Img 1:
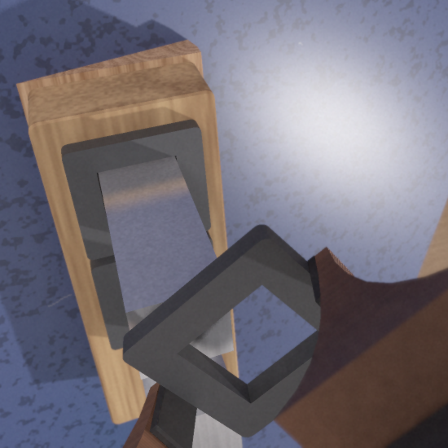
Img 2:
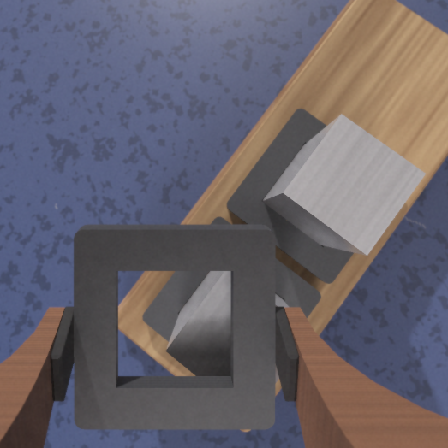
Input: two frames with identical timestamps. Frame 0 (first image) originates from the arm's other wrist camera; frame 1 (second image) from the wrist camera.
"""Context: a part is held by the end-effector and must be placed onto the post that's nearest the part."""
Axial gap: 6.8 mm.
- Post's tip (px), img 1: (183, 332)
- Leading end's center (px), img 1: (251, 329)
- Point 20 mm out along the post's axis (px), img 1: (209, 419)
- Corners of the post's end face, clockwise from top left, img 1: (125, 312), (227, 283), (233, 350), (141, 379)
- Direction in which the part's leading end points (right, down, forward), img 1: [-0.16, -0.42, 0.89]
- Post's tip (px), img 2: (238, 342)
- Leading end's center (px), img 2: (174, 320)
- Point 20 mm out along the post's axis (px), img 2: (243, 366)
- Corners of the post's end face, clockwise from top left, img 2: (227, 267), (311, 332), (249, 420), (165, 351)
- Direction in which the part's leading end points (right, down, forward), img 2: [0.00, -0.02, 1.00]
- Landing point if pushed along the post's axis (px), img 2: (176, 314)
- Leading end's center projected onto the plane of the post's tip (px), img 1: (241, 304)

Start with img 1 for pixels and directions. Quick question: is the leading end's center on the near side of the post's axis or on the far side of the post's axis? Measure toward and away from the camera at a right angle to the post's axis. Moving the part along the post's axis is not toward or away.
Near side

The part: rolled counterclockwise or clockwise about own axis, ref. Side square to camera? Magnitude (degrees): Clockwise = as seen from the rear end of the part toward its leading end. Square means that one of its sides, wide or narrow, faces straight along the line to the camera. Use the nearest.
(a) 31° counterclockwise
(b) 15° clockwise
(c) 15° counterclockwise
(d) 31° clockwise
a

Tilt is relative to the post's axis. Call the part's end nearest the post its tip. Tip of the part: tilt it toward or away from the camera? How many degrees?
Toward, 7°

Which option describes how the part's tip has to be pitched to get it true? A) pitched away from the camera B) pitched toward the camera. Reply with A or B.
B

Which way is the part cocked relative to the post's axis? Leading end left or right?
Right
